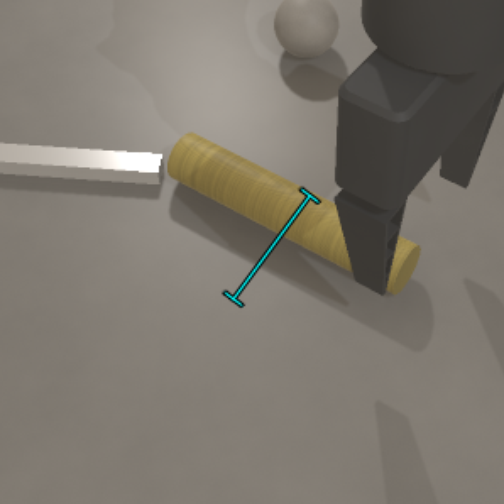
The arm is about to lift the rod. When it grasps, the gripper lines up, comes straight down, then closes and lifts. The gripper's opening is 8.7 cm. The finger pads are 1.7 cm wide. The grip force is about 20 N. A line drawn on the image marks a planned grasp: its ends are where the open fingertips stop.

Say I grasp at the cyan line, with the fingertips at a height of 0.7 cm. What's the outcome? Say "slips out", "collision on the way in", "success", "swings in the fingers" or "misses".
success
